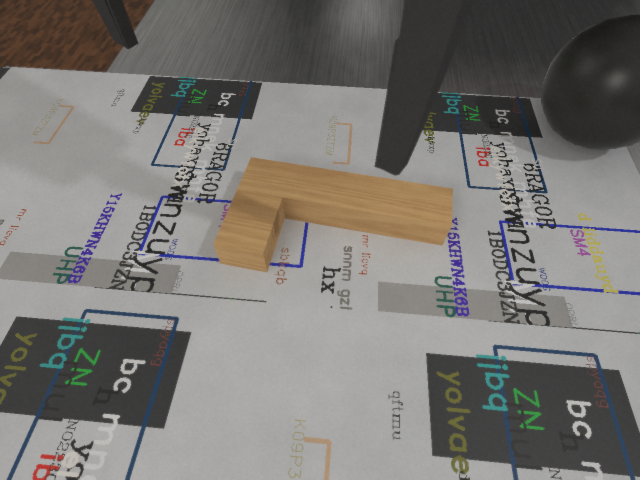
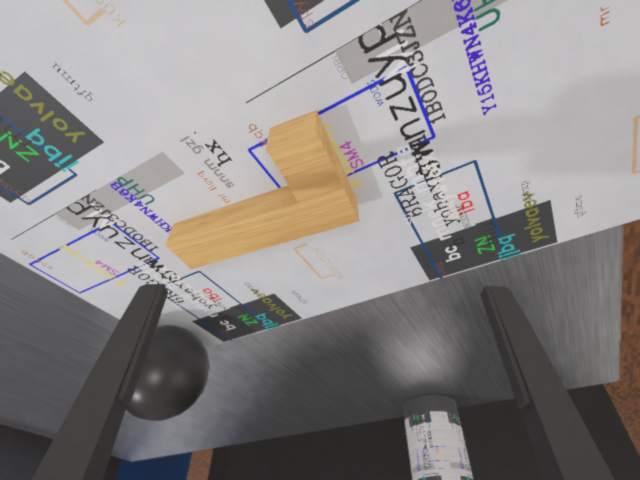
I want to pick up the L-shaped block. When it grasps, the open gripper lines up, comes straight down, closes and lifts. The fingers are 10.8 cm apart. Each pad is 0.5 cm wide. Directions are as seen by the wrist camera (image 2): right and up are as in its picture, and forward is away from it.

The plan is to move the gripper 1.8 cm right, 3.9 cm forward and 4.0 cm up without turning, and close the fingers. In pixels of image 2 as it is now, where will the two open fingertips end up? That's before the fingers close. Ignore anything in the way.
(241, 187) and (484, 188)

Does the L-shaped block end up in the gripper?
Yes

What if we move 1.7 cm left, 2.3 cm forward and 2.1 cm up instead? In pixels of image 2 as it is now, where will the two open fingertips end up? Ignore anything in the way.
(149, 228) and (416, 229)

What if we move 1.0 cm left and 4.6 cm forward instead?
(184, 275) and (417, 276)

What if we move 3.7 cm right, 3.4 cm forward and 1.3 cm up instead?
(283, 247) and (534, 249)

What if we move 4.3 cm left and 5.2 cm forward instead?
(120, 274) and (345, 275)

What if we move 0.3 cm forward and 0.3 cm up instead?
(169, 278) and (478, 280)

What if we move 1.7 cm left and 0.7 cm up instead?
(118, 267) and (433, 269)

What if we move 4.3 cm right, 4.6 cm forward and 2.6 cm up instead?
(299, 218) and (532, 219)
